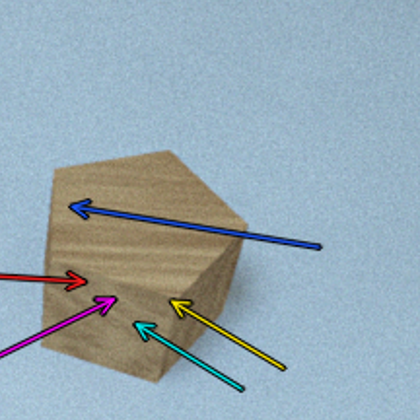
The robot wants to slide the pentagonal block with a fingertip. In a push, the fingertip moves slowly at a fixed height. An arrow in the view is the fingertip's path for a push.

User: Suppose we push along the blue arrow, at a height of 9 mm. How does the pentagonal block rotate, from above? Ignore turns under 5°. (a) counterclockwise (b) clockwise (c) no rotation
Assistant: a
